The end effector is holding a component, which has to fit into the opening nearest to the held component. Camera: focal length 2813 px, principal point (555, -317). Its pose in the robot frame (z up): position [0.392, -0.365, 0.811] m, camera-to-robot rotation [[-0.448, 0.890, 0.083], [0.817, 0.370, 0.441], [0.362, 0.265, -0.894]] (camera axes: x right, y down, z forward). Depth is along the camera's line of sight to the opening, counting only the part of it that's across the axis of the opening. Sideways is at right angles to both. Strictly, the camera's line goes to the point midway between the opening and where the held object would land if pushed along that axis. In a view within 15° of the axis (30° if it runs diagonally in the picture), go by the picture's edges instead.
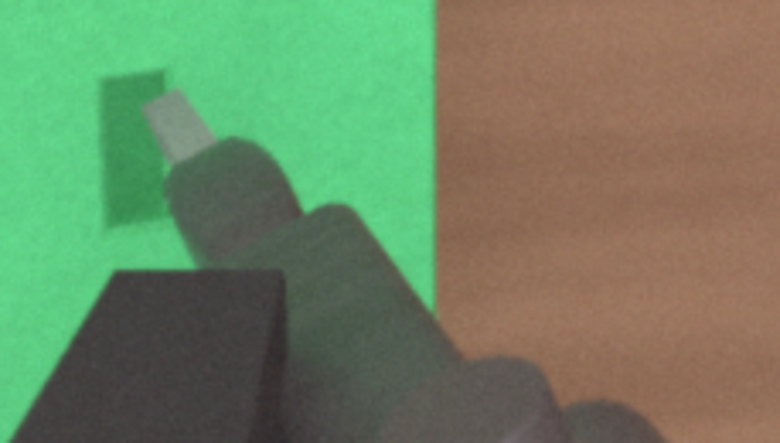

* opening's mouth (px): (138, 153)
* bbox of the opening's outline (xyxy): [105, 74, 170, 231]
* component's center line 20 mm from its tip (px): (284, 294)
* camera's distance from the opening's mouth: 15.8 cm
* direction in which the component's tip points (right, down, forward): [-0.36, -0.19, 0.91]
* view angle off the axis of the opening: 28.2 deg
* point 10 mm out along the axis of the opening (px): (182, 234)
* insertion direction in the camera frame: [-0.36, -0.27, 0.89]
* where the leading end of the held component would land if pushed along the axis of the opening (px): (183, 150)

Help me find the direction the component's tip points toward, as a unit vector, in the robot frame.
[0.07, 0.04, -1.00]

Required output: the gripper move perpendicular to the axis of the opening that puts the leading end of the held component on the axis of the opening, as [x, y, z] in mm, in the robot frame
[1.0, -2.3, 0.0]

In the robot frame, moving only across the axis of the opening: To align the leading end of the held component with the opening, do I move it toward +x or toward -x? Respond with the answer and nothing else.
+x

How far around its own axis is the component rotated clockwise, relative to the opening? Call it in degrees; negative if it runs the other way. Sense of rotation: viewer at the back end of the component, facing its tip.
-20.9

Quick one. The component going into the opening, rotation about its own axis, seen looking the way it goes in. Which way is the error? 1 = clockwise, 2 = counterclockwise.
2

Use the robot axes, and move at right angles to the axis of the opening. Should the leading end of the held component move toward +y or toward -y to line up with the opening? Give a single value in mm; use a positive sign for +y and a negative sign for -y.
-2

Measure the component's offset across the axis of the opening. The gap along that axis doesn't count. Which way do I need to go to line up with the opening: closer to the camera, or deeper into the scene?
Closer to the camera.

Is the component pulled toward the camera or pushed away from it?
pushed

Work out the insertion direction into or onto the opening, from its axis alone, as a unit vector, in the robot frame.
[0.00, 0.00, -1.00]

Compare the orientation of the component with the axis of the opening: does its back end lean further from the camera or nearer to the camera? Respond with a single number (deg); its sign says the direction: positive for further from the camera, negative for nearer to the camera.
-4.3
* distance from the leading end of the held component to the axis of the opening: 3 mm
